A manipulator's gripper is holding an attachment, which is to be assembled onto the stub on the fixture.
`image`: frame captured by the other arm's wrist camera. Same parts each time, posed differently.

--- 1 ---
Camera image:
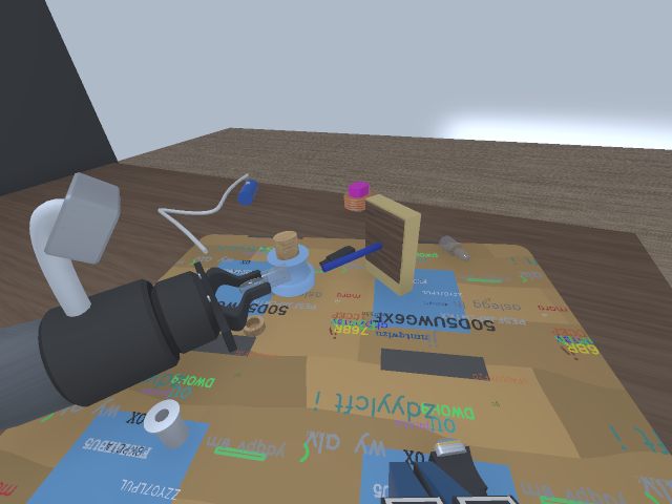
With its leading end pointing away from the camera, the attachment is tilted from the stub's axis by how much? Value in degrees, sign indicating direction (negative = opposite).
-14.8

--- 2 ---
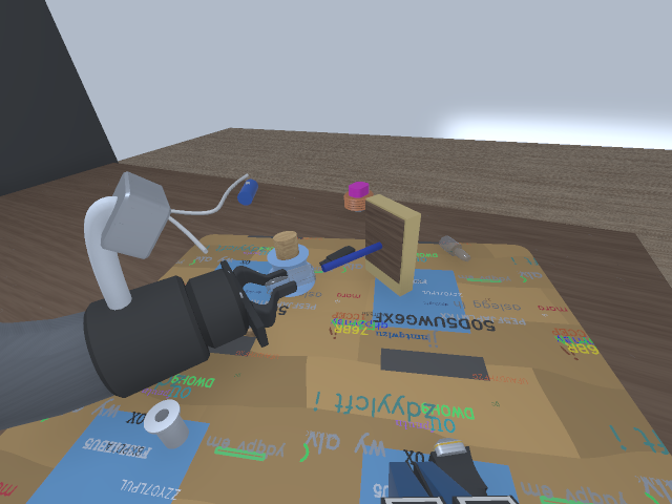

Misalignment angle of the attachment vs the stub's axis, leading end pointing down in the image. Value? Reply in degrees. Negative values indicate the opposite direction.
4.8

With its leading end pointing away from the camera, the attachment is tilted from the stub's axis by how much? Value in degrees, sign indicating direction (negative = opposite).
-12.6

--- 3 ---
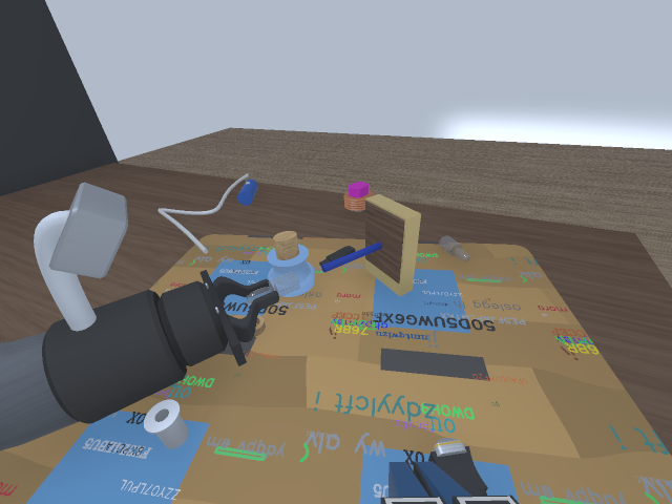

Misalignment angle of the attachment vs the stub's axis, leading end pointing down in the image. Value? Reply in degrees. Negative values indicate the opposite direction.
0.0

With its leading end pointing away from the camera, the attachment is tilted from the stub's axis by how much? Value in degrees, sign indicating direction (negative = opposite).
0.0

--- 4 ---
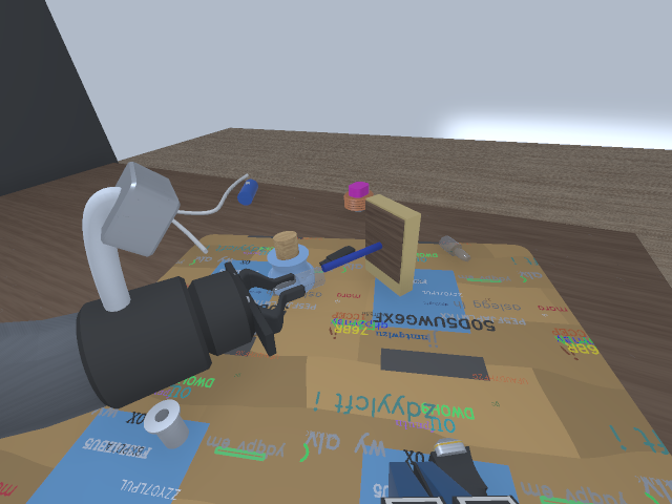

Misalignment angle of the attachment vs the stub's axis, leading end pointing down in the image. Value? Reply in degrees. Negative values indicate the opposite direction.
2.8

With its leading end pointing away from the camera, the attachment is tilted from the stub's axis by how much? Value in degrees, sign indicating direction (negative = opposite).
2.6

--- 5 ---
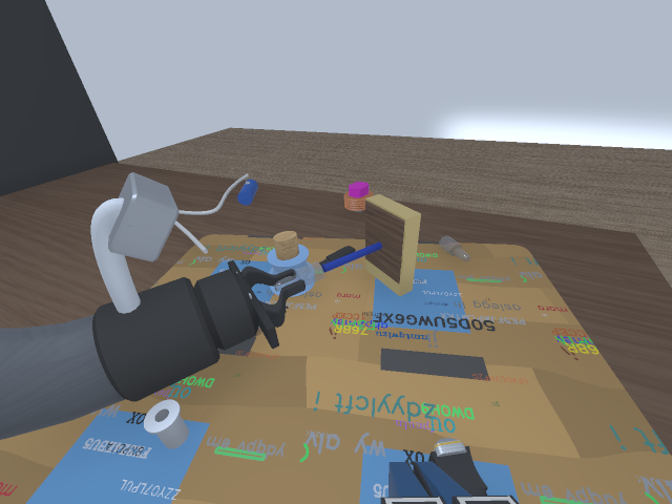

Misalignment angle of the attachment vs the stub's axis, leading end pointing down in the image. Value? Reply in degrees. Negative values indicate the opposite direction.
0.1

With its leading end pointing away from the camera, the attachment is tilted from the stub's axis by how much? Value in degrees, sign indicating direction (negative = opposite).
-0.1

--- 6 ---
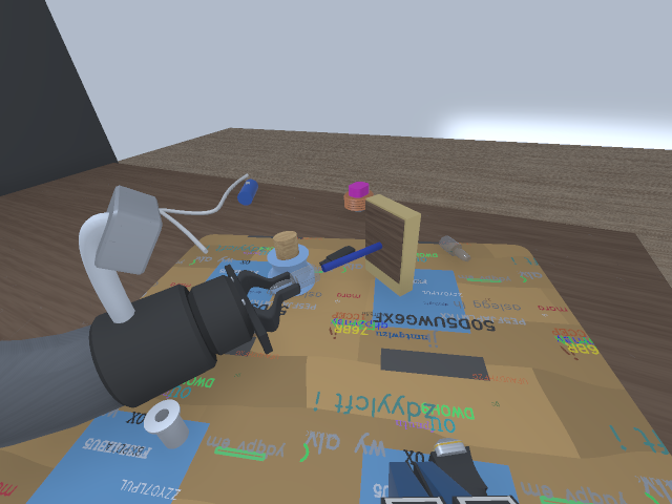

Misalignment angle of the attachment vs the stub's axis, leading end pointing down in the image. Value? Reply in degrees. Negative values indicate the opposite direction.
-1.5

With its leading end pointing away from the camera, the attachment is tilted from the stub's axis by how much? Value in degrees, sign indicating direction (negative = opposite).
-3.1

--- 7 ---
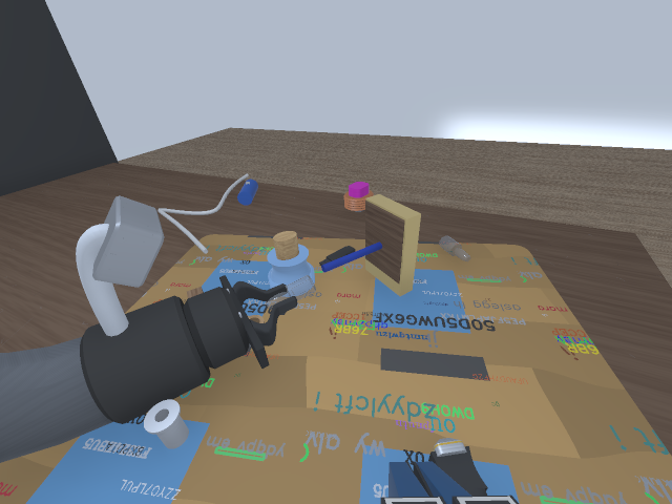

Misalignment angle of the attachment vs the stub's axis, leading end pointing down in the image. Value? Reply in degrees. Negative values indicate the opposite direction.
-4.7

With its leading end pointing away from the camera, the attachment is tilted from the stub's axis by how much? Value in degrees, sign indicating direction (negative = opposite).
-10.9

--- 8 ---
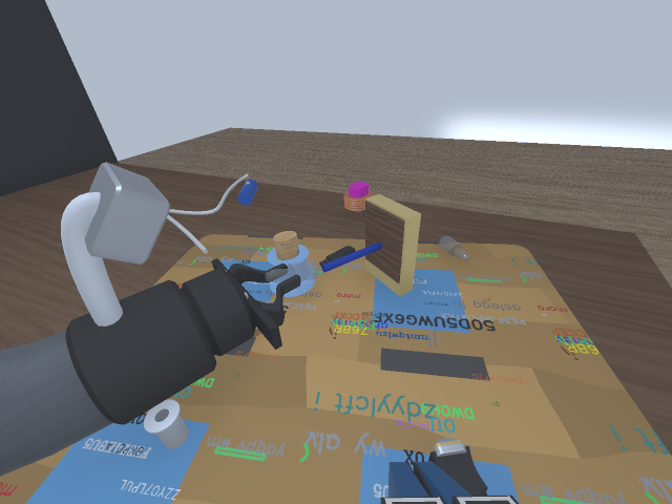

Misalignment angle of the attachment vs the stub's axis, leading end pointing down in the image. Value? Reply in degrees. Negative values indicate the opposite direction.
11.4

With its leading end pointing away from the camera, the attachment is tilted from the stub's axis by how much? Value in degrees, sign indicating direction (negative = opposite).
9.0
